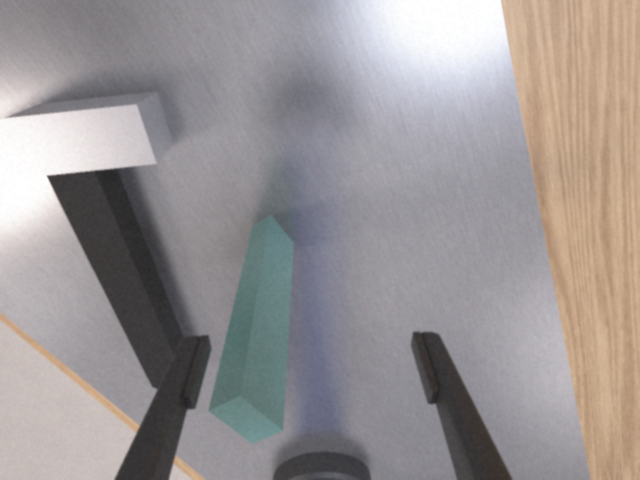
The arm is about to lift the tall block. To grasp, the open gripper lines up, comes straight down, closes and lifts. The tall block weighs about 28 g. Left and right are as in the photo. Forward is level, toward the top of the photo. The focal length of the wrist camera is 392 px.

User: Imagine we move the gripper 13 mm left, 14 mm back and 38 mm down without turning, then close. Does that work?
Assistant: No

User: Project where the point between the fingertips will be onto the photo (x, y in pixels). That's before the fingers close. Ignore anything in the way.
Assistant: [279, 293]

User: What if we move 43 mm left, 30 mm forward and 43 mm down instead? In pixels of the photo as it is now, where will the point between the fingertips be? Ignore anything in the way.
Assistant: [187, 189]

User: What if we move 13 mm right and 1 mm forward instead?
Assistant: [354, 336]

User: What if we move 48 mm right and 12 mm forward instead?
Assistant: [478, 305]
